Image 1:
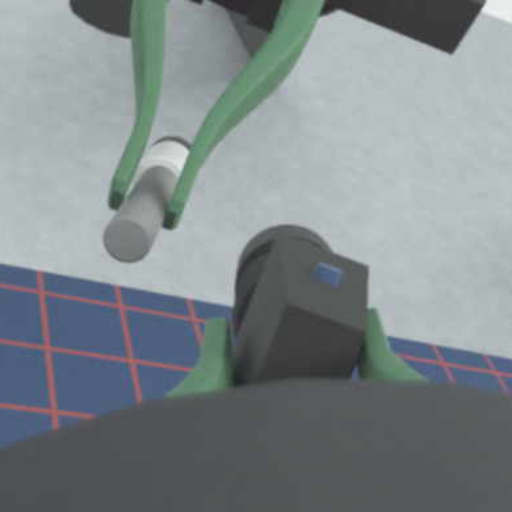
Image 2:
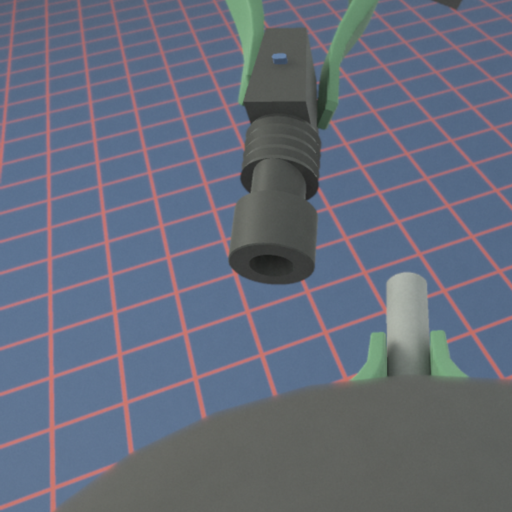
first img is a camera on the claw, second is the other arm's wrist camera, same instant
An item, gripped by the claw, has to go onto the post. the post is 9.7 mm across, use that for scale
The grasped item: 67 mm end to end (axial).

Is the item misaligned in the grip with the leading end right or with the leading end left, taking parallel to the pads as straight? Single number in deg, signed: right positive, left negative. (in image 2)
1

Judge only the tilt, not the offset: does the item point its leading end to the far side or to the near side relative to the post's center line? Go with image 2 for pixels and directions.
Far side

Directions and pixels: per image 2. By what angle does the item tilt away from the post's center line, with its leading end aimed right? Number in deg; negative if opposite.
-1

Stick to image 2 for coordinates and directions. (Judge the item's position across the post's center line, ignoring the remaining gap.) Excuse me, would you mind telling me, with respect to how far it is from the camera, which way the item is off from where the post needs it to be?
Too near the camera

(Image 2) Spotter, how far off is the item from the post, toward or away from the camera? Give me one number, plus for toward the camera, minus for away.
+1.5 mm
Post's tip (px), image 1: (127, 240)
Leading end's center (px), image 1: (287, 274)
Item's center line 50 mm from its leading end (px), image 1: (295, 345)
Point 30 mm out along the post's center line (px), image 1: (101, 286)
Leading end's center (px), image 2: (271, 265)
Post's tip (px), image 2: (406, 281)
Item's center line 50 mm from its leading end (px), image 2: (287, 102)
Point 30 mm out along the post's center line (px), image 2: (403, 185)
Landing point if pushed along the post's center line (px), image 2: (271, 273)
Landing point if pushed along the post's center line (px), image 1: (287, 271)
